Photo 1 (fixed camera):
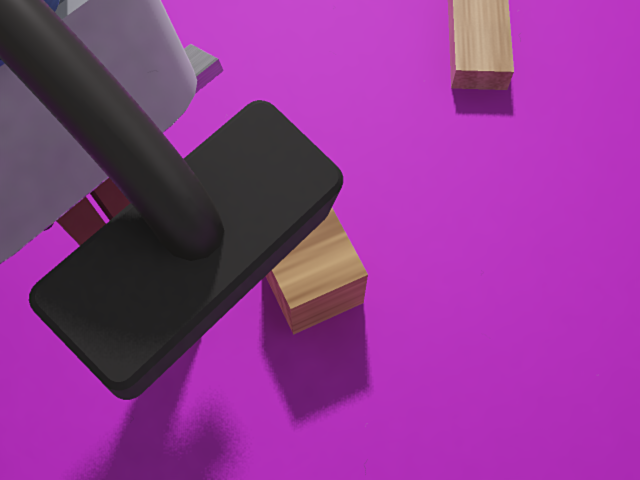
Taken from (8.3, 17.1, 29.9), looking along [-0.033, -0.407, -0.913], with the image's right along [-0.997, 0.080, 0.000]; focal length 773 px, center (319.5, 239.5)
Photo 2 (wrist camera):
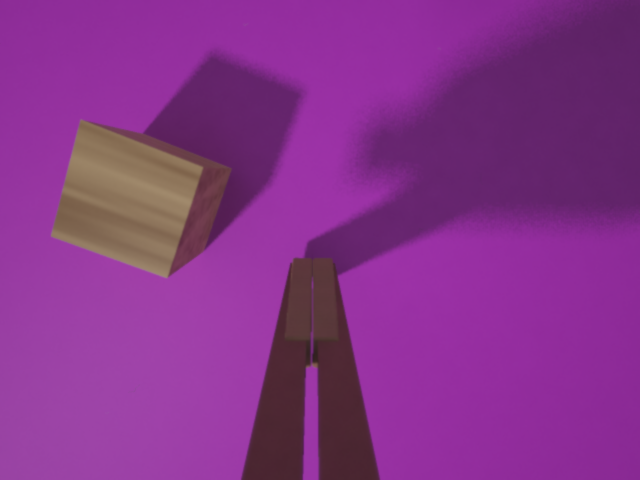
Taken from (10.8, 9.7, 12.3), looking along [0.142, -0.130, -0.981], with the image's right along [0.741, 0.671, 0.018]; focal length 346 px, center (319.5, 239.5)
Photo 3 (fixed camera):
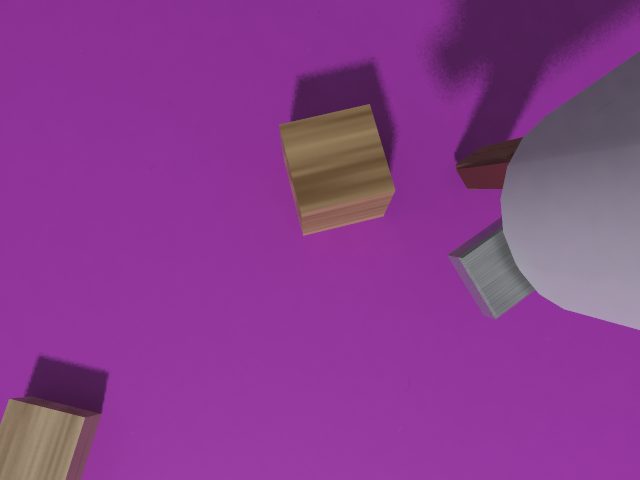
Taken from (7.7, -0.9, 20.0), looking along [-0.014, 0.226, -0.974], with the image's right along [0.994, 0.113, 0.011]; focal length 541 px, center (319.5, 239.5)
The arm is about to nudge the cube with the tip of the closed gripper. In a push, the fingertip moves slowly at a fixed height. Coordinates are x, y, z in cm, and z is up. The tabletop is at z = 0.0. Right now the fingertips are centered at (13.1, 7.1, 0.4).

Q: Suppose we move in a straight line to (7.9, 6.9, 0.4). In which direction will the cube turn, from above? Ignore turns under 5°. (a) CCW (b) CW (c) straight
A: a
